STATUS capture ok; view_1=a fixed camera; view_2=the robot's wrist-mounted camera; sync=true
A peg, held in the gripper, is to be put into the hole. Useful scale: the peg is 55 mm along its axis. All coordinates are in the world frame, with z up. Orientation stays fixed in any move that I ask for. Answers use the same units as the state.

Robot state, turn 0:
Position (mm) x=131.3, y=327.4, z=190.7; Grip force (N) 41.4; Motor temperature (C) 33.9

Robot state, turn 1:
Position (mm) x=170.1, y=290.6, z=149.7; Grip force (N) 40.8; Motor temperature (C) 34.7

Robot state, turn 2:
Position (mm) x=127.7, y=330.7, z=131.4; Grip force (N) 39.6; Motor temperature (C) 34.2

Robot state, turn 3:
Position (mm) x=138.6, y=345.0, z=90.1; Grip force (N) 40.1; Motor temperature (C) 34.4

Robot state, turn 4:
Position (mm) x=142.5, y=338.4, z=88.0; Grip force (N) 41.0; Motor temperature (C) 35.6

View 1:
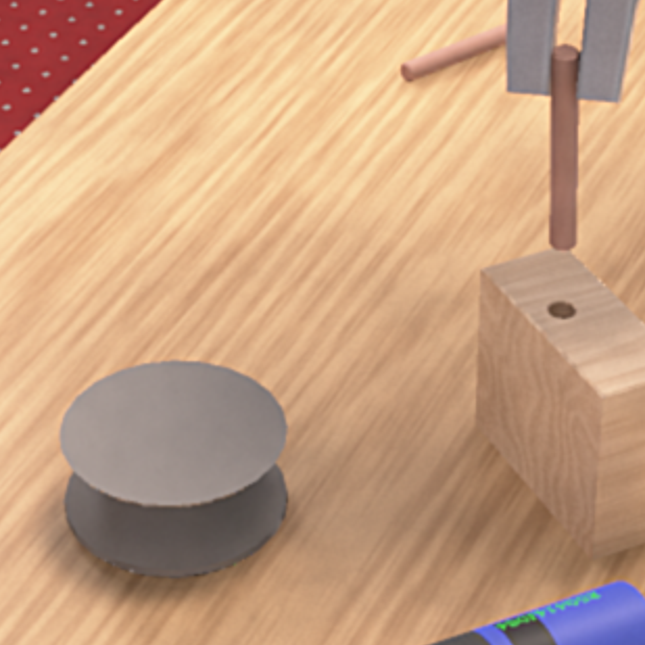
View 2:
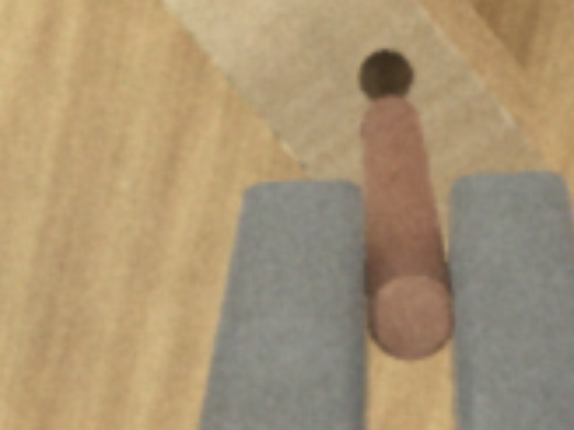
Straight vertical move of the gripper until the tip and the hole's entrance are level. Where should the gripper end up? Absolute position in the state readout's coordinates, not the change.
x=142.5, y=338.4, z=69.0
